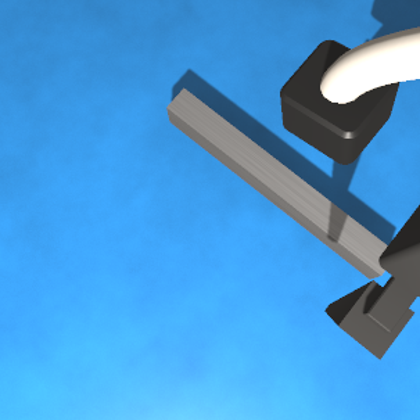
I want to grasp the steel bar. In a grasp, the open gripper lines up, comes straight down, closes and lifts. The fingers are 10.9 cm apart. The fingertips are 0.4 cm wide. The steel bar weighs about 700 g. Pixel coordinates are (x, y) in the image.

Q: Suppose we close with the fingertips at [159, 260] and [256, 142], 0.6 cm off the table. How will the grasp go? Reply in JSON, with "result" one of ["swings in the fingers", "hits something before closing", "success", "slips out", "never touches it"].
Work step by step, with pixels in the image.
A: Way in: clear.
The fingers overlap it by 2.0 cm from their tips.
Width at the pads: 2.1 cm
Once gripped, the pads press on it about 15° from head-on.
Weight: about 700 g
Center of mass: [277, 183], 3.1 cm horizontally from the middle of where it's gripped
That's more twist than the pads can resist.
Answer: {"result": "swings in the fingers"}
